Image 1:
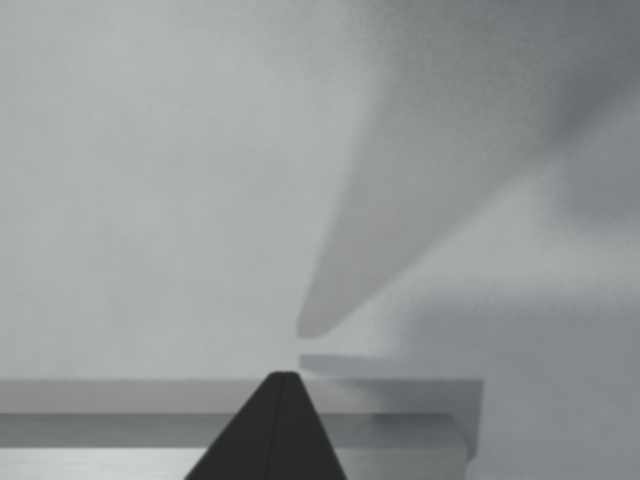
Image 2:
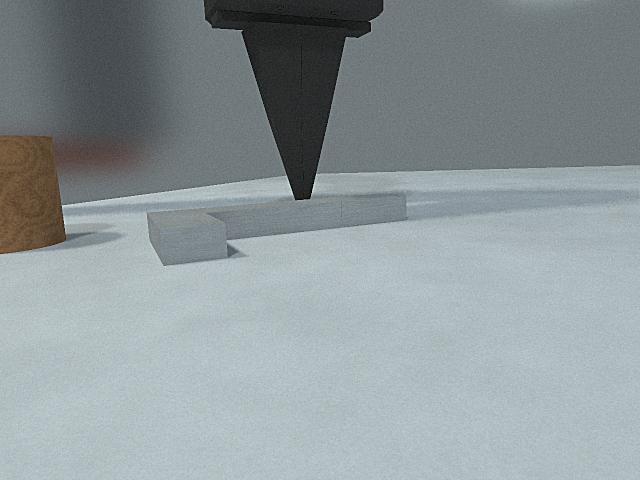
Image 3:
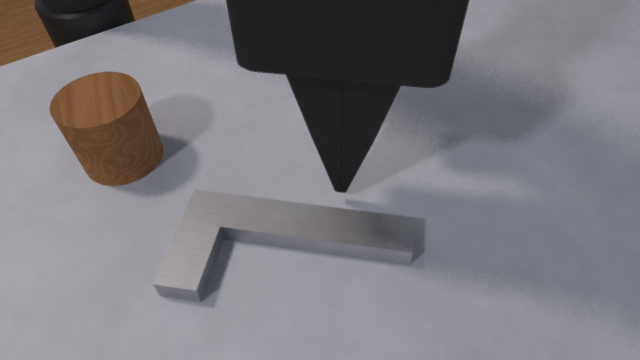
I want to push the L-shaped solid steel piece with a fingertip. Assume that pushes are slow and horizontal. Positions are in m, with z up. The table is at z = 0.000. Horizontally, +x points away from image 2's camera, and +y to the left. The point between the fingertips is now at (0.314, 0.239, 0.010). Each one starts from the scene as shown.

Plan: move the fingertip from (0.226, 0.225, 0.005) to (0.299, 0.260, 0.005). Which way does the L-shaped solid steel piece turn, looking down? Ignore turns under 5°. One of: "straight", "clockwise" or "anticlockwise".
anticlockwise

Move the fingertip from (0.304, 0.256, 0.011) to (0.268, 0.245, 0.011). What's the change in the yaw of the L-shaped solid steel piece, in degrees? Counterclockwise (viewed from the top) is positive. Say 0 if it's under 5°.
-9

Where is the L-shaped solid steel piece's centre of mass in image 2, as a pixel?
(266, 220)
